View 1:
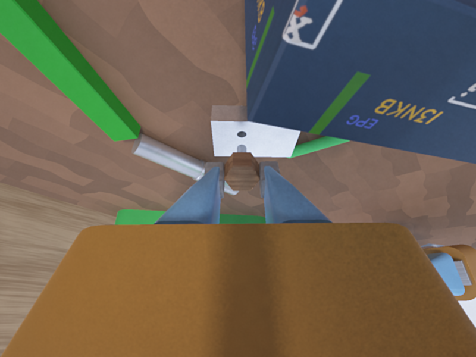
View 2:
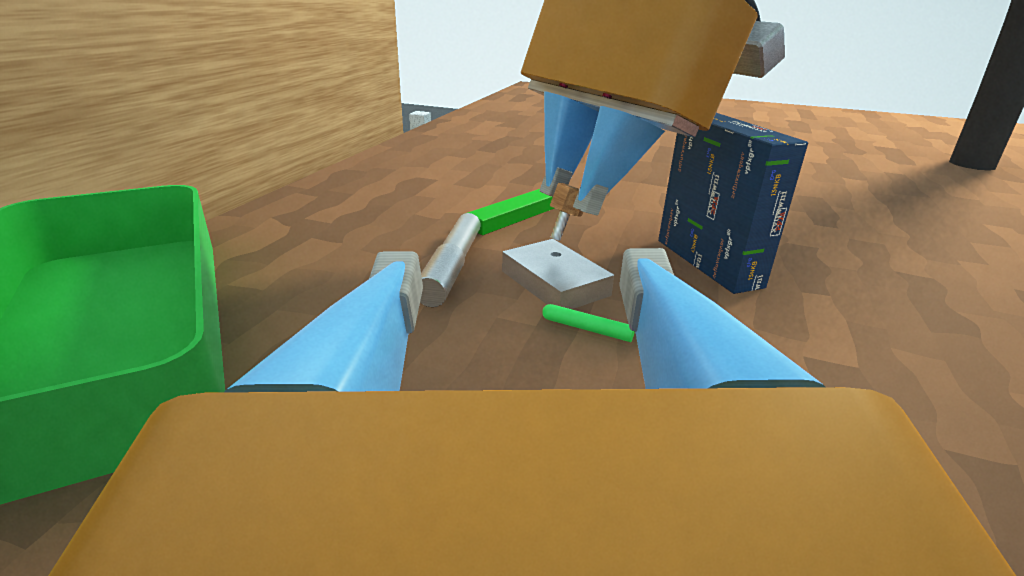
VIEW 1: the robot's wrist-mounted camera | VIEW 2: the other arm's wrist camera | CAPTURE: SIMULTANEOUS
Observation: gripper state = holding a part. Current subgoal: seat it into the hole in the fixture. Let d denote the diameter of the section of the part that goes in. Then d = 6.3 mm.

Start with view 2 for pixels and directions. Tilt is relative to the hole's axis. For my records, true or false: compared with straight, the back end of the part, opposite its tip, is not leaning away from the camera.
False
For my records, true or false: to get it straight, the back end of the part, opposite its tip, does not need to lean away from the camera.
True
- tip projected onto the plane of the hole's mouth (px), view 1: (241, 135)
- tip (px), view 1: (241, 148)
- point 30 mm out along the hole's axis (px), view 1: (242, 173)
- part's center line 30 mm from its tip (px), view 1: (242, 177)
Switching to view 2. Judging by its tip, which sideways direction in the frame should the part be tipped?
Right
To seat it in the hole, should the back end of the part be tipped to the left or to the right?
left
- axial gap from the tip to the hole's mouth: 11 mm
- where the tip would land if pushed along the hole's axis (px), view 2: (554, 254)
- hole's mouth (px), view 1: (241, 134)
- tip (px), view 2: (555, 238)
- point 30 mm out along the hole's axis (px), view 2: (559, 207)
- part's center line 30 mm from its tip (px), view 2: (573, 190)
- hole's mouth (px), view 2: (555, 254)
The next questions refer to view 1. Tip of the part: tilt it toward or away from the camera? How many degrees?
Toward, 21.9°
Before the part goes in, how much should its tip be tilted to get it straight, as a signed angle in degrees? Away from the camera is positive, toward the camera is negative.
-21.9°
